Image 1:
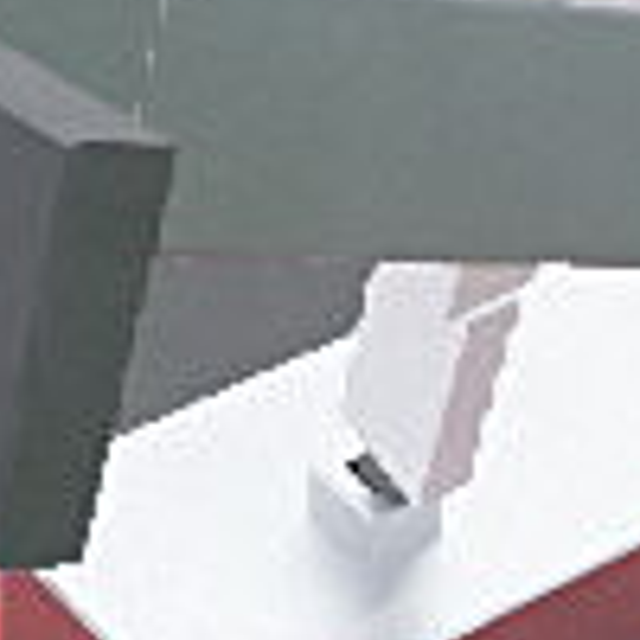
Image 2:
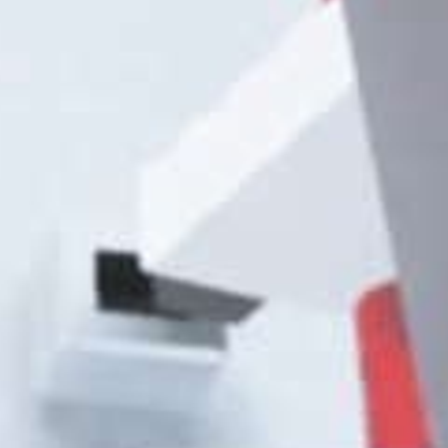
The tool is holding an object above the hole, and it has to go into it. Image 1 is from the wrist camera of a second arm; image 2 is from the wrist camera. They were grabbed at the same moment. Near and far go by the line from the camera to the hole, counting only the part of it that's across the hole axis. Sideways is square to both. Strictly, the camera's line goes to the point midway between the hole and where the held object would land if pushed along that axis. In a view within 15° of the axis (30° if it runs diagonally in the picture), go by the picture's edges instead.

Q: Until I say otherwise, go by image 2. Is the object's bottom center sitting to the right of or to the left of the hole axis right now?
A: Right
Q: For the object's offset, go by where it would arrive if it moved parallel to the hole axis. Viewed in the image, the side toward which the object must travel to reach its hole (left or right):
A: Left
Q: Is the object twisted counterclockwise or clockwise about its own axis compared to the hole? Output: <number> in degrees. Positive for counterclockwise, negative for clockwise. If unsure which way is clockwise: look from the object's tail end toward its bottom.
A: 0
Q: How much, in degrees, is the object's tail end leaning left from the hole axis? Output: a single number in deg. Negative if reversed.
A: -13
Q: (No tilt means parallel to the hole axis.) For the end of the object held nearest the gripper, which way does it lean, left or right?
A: right
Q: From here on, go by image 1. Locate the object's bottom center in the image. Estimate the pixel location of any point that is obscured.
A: (392, 483)
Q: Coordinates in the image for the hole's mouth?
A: (376, 472)
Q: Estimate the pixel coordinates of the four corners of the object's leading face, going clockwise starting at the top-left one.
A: (357, 470), (392, 453), (427, 495), (392, 512)
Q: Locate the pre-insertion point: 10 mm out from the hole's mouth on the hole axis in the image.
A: (381, 373)
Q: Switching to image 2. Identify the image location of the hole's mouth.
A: (142, 284)
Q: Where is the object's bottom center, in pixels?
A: (193, 287)
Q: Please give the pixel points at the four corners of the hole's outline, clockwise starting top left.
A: (92, 247), (188, 256), (192, 321), (95, 312)
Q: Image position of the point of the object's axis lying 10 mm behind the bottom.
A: (297, 196)
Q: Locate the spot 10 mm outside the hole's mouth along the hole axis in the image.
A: (193, 181)
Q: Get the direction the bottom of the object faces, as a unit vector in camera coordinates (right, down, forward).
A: [-0.40, 0.55, 0.74]
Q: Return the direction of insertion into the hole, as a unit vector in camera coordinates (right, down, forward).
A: [-0.17, 0.61, 0.77]
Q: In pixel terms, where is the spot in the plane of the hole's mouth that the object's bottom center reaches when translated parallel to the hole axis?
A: (190, 294)
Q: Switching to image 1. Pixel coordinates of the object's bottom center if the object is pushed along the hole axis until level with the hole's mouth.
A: (392, 490)
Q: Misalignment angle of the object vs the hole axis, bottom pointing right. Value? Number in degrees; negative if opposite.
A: -8
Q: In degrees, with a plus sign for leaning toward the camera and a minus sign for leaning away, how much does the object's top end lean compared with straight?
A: +12°
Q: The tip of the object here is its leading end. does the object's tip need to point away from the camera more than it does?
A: no
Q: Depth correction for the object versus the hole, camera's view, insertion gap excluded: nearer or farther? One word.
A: farther
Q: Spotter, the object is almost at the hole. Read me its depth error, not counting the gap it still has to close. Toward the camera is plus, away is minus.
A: +2.1 mm
